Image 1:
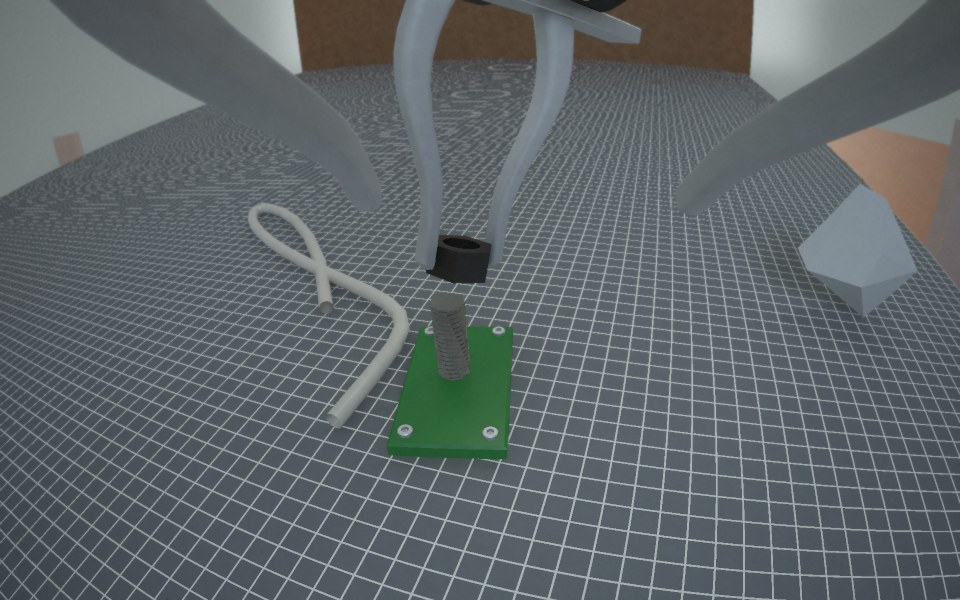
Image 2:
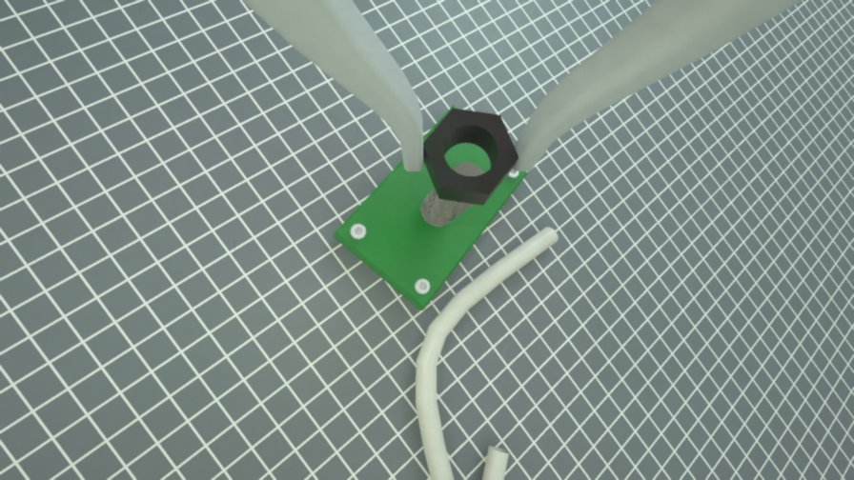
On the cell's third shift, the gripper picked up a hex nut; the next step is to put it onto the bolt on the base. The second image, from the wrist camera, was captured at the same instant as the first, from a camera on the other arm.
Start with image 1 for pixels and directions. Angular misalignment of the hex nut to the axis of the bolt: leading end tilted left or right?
left
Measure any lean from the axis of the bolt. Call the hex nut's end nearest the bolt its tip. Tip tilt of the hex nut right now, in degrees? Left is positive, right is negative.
+13°
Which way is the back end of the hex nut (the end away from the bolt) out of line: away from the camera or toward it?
Away from the camera
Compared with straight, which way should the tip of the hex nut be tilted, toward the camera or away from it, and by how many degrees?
Away from the camera, 10°
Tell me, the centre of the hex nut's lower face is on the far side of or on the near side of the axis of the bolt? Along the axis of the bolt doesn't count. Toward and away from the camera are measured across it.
far side
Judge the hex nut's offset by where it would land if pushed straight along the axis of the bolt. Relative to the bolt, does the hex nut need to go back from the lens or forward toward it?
Forward toward the lens, 1.7 mm.
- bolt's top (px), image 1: (447,301)
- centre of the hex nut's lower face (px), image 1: (457,273)
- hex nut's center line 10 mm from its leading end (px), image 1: (461,244)
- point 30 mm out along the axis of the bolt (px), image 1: (438,218)
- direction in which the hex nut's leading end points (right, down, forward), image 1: [-0.15, 0.92, 0.35]
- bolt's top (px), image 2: (469,181)
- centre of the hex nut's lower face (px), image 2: (466,166)
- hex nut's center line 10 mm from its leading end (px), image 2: (470,150)
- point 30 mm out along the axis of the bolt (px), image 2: (523,133)
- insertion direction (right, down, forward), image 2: [-0.28, 0.19, 0.94]
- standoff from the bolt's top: 9.2 mm
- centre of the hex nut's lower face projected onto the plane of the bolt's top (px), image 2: (453,178)
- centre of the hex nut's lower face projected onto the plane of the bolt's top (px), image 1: (459,297)
